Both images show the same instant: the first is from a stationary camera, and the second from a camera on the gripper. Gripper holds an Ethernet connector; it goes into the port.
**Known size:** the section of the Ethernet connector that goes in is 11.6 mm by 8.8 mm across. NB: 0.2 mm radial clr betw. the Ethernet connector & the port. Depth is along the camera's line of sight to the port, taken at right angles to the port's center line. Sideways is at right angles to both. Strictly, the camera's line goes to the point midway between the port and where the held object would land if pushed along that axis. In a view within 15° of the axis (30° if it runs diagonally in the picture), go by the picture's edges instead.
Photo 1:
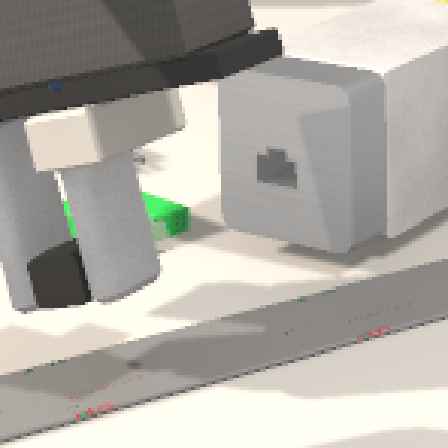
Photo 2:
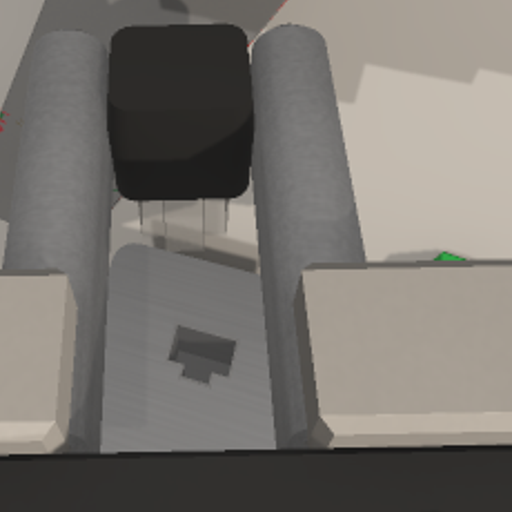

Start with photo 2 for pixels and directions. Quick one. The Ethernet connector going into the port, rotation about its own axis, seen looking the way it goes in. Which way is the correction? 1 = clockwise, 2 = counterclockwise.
1
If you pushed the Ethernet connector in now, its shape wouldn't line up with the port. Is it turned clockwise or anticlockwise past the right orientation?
It's turned anticlockwise past it.
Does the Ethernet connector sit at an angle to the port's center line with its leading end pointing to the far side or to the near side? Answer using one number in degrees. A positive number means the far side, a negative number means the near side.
0
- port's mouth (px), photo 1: [276, 171]
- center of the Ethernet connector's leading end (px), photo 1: [150, 236]
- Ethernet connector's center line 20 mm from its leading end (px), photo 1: [95, 263]
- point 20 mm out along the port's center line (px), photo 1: [229, 193]
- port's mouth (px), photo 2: [202, 350]
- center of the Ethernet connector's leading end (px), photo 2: [184, 214]
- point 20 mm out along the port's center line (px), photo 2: [203, 311]
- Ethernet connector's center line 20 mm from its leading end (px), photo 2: [181, 135]
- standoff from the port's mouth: 54.9 mm
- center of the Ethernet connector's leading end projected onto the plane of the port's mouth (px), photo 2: [186, 348]
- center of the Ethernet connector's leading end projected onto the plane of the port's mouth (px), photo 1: [286, 171]
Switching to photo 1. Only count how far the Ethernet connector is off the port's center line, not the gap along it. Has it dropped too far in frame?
Yes
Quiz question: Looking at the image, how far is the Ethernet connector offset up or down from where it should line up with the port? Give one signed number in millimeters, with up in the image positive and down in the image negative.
-1.1 mm
